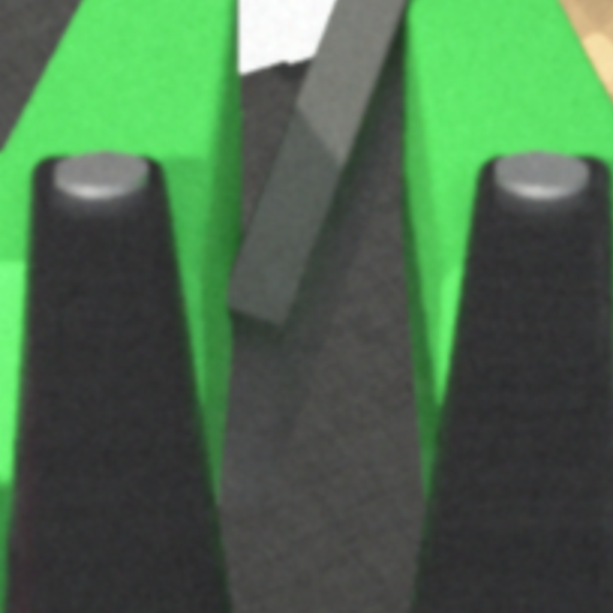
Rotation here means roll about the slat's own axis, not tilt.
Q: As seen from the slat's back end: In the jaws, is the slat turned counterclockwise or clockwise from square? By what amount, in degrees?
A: Clockwise, 20.0°
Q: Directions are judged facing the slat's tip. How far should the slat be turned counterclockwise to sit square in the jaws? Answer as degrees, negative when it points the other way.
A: -20.0
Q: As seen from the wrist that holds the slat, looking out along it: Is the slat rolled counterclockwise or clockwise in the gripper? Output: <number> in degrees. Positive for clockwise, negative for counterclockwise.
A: 20.0
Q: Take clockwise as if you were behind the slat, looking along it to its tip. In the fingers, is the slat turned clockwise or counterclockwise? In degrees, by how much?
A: Clockwise, 20.0°
